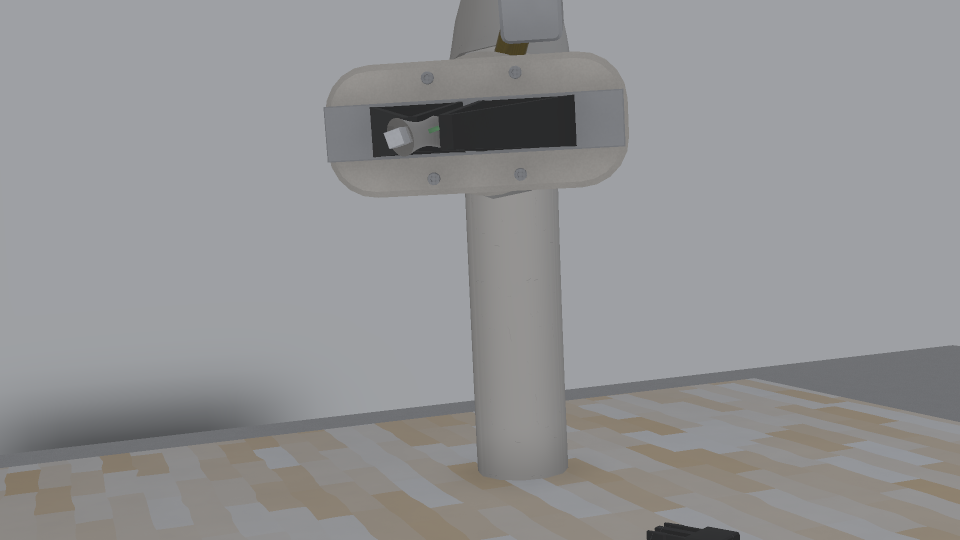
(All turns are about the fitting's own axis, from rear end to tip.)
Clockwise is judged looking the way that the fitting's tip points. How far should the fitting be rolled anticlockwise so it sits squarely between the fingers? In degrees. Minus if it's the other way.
17
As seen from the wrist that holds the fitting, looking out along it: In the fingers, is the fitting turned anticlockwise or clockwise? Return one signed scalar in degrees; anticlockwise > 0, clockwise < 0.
-17
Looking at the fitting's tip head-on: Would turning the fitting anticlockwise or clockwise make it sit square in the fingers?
Clockwise
